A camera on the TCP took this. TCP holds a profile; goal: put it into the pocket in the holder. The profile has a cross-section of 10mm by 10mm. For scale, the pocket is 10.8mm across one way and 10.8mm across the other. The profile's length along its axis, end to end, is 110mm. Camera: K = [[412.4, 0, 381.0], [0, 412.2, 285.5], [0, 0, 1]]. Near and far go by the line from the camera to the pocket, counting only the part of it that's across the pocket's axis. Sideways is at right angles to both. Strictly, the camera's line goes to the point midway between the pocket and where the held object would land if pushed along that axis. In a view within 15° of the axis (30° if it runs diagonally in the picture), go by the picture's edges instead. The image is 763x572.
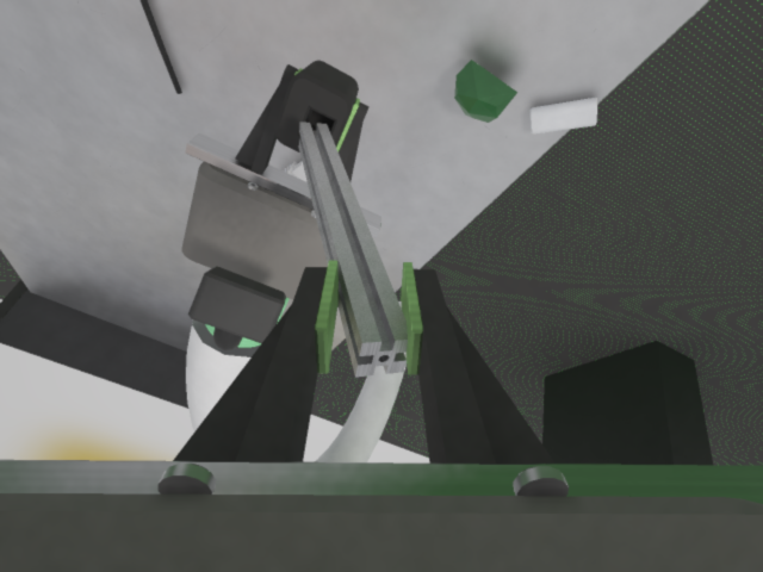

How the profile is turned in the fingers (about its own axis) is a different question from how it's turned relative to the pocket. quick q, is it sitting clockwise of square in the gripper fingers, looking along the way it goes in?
yes
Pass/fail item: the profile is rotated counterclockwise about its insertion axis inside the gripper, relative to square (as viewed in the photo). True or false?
False
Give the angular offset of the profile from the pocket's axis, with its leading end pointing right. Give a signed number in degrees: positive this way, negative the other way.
-17
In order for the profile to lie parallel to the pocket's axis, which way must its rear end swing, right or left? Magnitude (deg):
left, 17°
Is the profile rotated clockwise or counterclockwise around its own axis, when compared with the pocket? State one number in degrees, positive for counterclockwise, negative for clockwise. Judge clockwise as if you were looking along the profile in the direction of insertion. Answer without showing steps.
+17
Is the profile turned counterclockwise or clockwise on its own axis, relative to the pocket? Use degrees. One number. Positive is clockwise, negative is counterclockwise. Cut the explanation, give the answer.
-17
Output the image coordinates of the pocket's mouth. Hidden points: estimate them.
(317, 127)
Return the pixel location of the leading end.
(312, 136)
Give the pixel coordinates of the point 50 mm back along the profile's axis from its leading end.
(333, 202)
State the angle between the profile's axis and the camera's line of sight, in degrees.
22°
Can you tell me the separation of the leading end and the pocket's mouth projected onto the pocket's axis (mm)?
13.0 mm
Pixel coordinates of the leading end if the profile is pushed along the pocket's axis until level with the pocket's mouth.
(317, 127)
